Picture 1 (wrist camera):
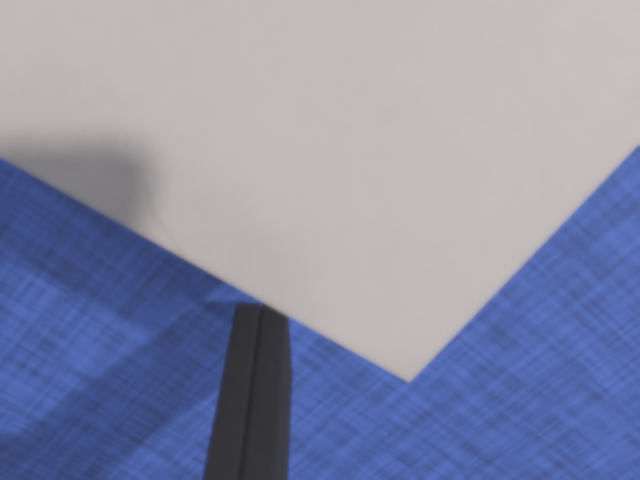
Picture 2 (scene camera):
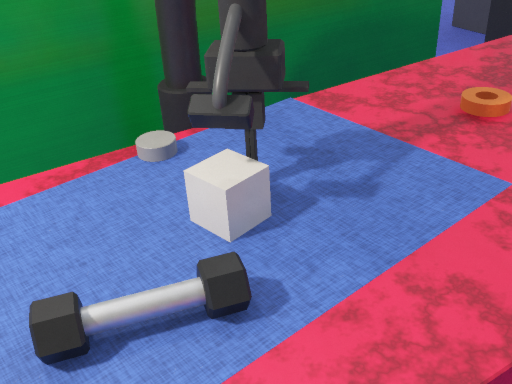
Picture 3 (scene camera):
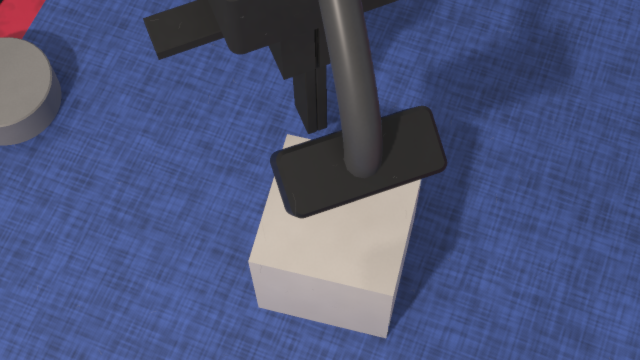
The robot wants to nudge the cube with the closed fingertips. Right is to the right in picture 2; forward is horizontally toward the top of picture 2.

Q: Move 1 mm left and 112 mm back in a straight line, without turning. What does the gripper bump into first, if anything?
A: The cube
